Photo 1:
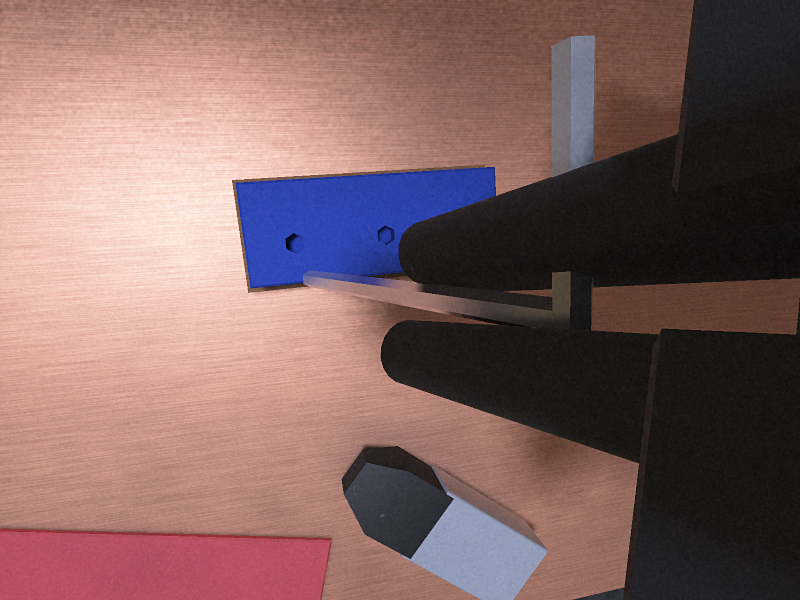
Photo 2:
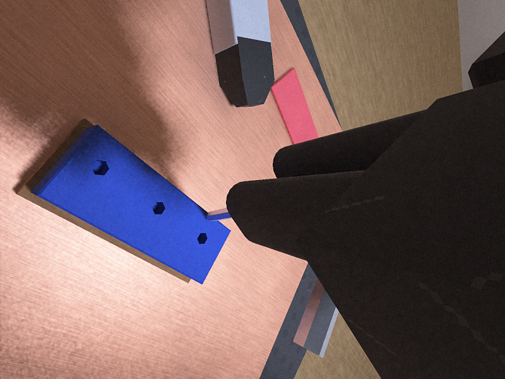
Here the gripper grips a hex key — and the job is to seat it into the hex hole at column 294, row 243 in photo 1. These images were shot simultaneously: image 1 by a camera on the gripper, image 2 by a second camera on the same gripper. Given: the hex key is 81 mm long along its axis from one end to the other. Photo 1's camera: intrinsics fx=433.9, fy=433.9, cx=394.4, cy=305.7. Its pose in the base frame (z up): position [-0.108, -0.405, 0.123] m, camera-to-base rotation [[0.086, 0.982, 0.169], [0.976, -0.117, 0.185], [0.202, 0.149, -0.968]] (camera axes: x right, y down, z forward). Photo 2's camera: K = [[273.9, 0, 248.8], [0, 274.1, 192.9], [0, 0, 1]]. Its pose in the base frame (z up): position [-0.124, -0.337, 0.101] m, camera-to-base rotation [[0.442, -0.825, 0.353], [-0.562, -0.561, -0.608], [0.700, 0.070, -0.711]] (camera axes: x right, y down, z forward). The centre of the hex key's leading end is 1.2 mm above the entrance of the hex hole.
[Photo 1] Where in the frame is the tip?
[309, 278]
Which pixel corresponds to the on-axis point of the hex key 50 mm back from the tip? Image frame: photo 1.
[420, 295]
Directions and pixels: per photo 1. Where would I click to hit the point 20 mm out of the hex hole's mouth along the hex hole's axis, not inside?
[292, 244]
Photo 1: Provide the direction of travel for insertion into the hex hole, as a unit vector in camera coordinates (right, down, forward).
[-0.20, -0.15, 0.97]
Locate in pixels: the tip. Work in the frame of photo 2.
[210, 216]
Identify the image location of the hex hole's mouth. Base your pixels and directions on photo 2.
[202, 238]
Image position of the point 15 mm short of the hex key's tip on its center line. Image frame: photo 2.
[224, 214]
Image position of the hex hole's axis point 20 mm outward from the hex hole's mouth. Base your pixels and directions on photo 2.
[233, 248]
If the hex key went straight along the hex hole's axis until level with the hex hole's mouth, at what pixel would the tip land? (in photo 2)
[209, 216]
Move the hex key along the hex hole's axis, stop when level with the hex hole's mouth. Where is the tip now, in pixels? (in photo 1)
[309, 278]
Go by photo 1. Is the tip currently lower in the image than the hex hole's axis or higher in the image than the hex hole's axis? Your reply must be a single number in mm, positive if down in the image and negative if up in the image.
9.1
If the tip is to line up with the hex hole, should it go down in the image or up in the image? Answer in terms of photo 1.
up
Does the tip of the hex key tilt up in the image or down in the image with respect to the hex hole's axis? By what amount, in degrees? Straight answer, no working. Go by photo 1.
down, 1°
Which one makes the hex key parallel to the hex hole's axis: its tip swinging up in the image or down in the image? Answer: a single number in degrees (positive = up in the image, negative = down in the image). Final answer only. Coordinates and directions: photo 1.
1
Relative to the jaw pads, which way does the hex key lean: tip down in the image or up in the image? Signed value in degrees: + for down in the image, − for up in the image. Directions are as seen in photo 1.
-5
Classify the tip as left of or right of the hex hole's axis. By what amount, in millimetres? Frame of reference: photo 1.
right, 3.5 mm
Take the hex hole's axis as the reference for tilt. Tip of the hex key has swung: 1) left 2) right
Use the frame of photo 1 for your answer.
1
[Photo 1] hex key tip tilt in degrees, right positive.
-20
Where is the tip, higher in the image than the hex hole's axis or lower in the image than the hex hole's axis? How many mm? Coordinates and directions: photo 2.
higher, 9.8 mm
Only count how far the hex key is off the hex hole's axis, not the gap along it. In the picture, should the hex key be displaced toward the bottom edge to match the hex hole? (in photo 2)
Yes
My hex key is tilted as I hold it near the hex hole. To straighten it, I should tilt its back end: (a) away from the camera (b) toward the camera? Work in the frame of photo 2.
a
